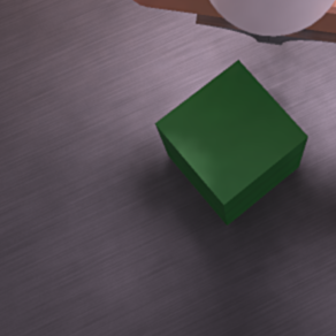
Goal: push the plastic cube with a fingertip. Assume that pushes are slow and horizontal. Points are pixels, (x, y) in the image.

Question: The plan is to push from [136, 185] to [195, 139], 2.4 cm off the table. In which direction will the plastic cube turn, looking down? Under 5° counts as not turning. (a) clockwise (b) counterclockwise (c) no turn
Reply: a
